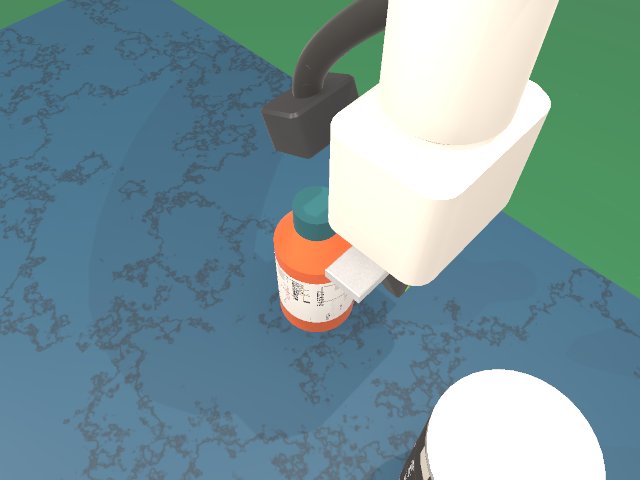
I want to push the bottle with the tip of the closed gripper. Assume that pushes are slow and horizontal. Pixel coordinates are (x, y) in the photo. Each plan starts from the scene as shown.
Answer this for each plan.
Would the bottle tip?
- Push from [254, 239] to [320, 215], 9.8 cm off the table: Yes.
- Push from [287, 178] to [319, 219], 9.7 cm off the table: Yes.
